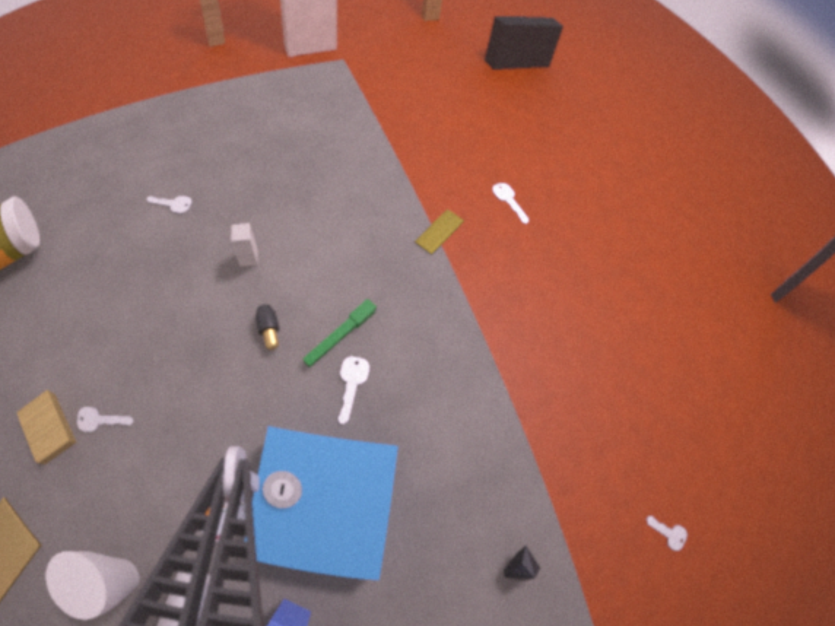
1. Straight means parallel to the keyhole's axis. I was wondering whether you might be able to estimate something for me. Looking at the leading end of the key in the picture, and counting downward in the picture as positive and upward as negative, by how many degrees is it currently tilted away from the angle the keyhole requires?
+2°
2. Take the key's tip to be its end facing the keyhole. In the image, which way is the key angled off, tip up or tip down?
Tip down
